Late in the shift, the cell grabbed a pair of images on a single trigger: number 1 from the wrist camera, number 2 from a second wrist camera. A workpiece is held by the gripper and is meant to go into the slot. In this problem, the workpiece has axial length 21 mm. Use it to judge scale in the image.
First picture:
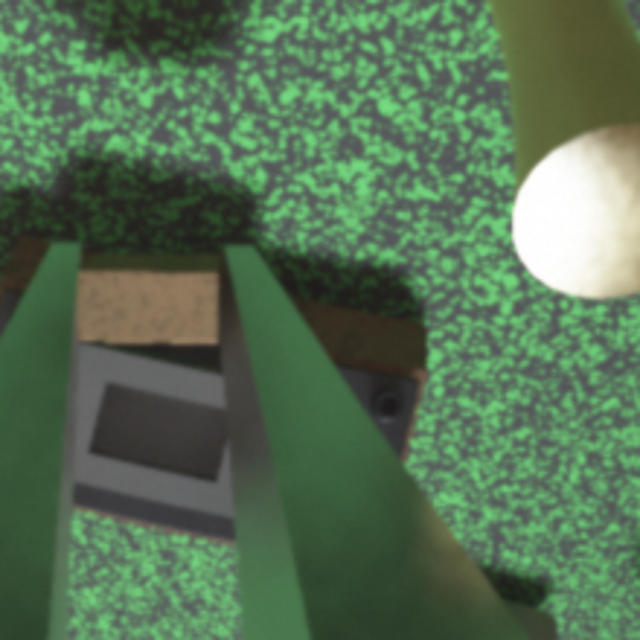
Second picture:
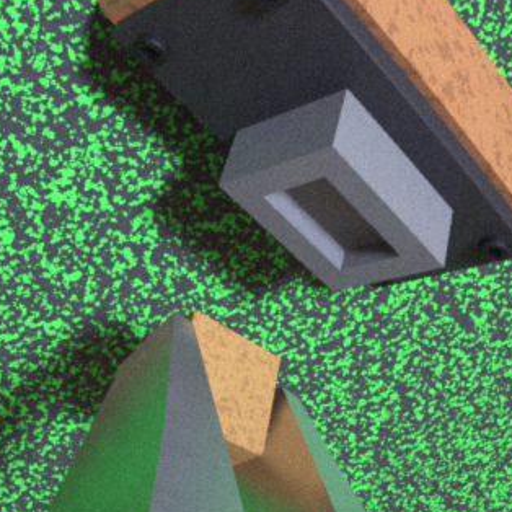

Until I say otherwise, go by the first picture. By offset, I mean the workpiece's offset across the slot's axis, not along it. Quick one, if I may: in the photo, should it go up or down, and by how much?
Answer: Down, 27 mm

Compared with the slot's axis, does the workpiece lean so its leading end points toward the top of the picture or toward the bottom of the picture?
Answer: up

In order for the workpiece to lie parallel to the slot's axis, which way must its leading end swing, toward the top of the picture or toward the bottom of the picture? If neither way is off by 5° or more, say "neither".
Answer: down

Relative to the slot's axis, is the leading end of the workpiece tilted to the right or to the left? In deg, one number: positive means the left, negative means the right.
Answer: -2

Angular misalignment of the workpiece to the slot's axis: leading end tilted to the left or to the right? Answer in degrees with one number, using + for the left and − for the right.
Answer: -2

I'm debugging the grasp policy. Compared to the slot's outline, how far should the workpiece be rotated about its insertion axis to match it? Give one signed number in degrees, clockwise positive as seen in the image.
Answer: 12°

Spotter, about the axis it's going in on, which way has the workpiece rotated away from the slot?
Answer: Counterclockwise

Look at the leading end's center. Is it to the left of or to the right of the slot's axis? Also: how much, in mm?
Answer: 0 mm
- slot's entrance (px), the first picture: (160, 432)
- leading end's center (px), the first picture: (157, 286)
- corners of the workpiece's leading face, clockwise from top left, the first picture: (95, 253), (220, 255), (219, 318), (95, 316)
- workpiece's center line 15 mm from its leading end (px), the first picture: (150, 300)
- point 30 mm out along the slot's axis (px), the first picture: (152, 465)
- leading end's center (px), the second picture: (222, 342)
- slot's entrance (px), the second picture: (333, 226)
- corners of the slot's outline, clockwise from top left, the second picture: (262, 196), (325, 177), (400, 256), (340, 270)
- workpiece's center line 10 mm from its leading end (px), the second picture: (212, 388)
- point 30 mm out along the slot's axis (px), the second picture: (293, 379)
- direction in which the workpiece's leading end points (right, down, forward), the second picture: [0.21, -0.72, 0.66]
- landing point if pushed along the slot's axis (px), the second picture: (245, 272)
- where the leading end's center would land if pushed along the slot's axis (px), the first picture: (161, 283)

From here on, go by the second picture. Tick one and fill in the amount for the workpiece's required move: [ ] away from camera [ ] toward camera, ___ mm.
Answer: Toward camera, 23 mm
